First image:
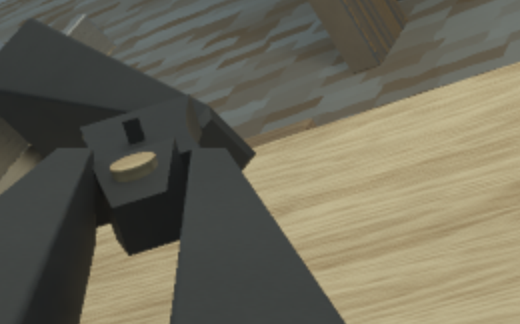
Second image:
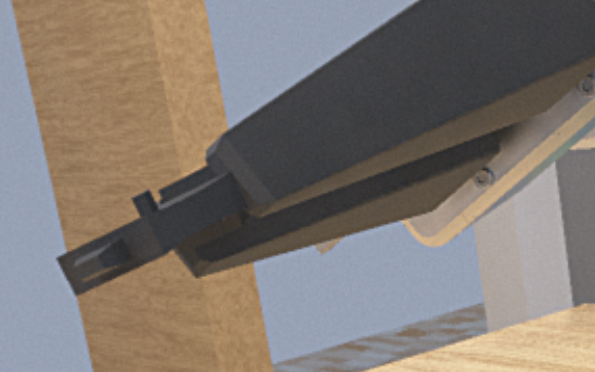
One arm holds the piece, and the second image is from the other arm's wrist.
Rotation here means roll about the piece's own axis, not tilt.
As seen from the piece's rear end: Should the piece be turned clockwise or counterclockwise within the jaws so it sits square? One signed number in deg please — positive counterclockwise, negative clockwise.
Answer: -17
